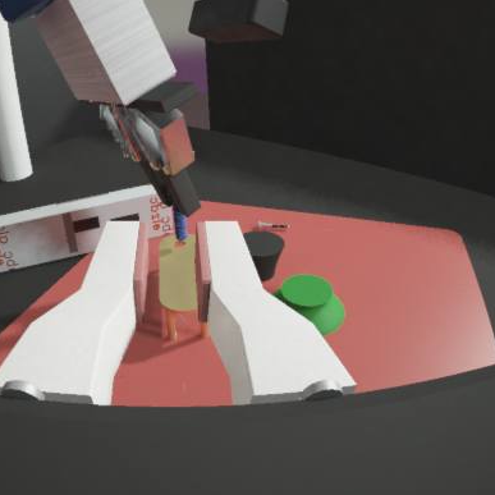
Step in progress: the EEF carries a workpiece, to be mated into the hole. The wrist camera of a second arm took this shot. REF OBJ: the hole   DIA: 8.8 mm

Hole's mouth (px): x=179, y=243
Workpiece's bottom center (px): x=181, y=237
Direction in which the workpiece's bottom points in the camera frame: [0.08, 0.83, 0.55]
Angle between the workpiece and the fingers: 19°
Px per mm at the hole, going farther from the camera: 0.7
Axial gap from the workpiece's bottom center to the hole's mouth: 7.6 mm
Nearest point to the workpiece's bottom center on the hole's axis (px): x=178, y=234
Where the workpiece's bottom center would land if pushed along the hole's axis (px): x=182, y=247
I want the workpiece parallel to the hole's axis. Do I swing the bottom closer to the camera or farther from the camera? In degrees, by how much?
Closer, 9°
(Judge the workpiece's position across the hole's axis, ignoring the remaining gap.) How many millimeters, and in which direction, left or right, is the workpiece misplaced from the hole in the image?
2.0 mm, right
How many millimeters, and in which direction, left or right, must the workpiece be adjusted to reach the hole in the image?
2.0 mm, left
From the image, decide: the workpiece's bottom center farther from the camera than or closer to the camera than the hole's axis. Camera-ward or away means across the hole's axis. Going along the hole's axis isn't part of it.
Closer
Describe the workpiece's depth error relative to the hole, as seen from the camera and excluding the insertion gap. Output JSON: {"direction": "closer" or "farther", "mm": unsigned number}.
{"direction": "closer", "mm": 4.5}
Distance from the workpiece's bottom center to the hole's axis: 5.0 mm
